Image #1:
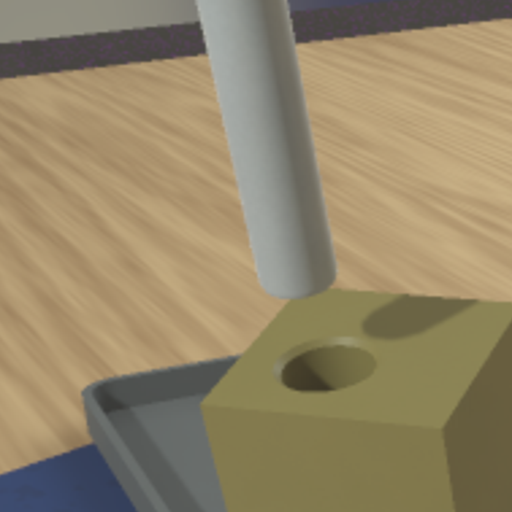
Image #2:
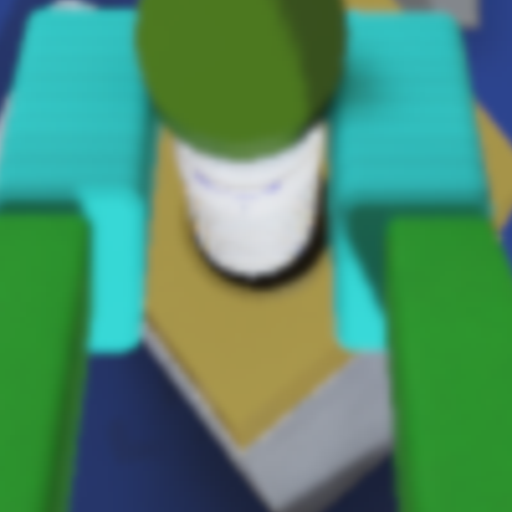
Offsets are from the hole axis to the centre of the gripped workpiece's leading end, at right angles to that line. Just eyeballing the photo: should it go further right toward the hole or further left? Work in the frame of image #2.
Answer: It should go further right.
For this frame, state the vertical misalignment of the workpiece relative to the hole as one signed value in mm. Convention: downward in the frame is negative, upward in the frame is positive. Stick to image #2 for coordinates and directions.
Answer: -1.2 mm
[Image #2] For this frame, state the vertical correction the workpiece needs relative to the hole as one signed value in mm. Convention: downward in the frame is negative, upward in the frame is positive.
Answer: +1.2 mm
